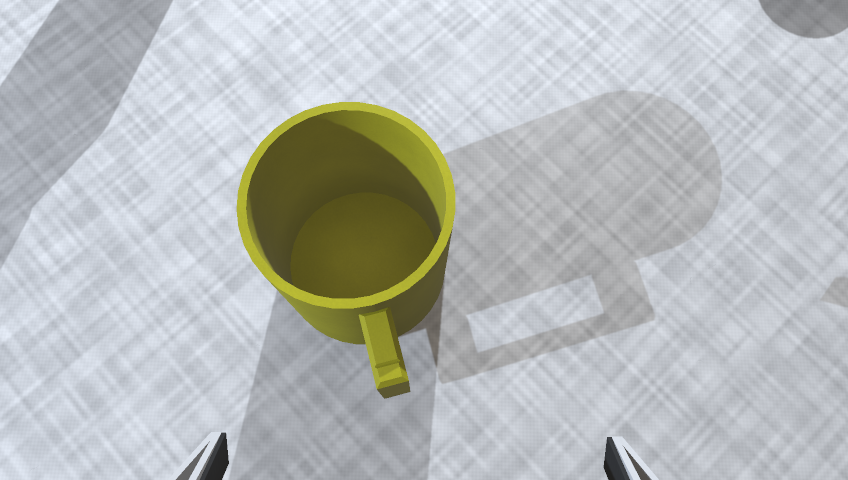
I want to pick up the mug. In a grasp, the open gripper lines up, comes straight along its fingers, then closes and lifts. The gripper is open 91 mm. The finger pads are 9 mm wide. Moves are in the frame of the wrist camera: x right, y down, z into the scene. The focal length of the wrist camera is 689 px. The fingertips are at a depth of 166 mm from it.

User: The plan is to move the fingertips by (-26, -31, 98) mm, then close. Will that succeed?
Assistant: Yes.

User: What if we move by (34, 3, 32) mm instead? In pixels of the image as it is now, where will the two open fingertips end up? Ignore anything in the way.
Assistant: (378, 425) and (695, 429)

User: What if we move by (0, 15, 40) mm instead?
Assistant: (267, 458) and (570, 461)
